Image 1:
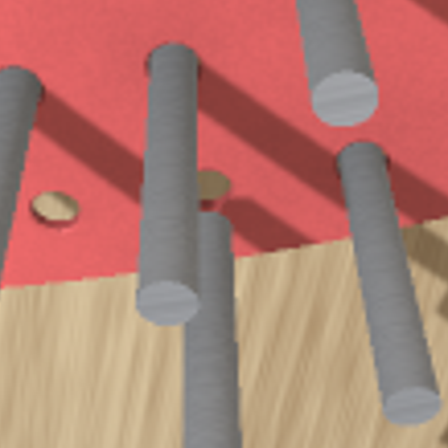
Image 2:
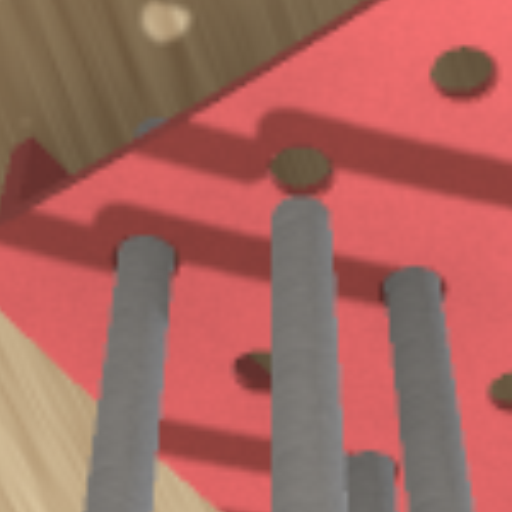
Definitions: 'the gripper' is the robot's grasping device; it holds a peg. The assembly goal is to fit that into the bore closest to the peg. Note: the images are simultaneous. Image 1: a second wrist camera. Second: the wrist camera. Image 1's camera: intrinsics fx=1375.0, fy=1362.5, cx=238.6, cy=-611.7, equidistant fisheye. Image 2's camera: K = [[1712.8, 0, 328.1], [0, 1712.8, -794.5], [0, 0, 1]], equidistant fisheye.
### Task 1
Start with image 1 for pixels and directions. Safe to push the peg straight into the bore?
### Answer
Yes. It's lined up and straight, so guide it straight in.
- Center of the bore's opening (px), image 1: [207, 191]
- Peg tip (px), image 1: [208, 229]
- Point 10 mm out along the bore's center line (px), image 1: [208, 237]
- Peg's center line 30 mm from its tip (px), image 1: [211, 393]
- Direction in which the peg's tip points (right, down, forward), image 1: [-0.03, -0.03, 1.00]
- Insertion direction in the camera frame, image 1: [-0.03, -0.03, 1.00]
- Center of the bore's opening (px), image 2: [300, 174]
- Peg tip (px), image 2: [300, 219]
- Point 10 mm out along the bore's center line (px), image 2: [302, 231]
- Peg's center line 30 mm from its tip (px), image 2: [306, 423]
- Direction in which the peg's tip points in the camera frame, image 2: [-0.03, -0.03, 1.00]
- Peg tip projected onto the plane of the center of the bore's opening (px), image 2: [299, 173]
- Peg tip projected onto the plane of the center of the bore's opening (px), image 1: [207, 192]
